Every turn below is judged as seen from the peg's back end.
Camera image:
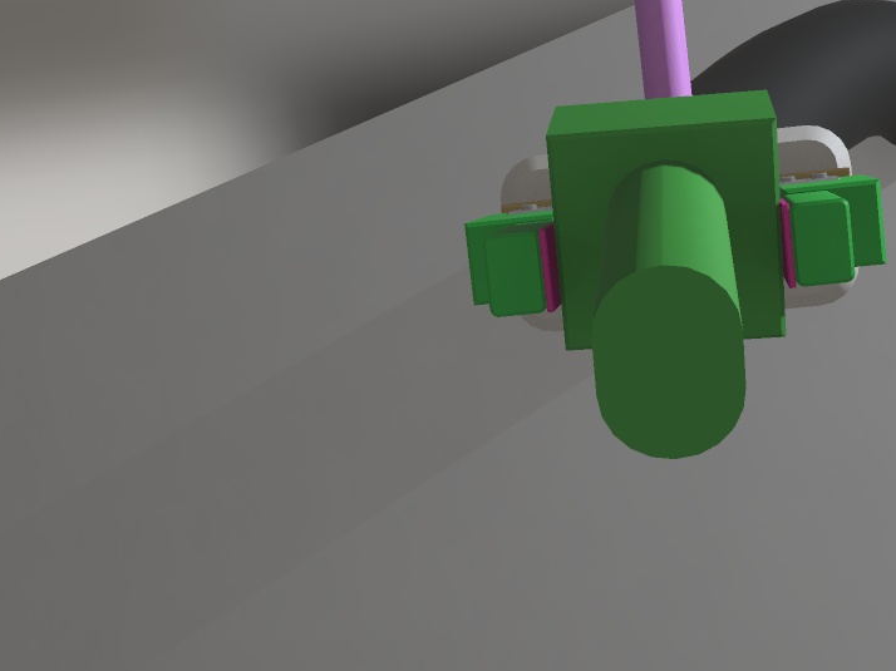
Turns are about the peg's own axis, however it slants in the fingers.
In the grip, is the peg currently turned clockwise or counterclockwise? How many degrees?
2.2° counterclockwise
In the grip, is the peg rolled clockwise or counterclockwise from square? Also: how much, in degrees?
2.2° counterclockwise
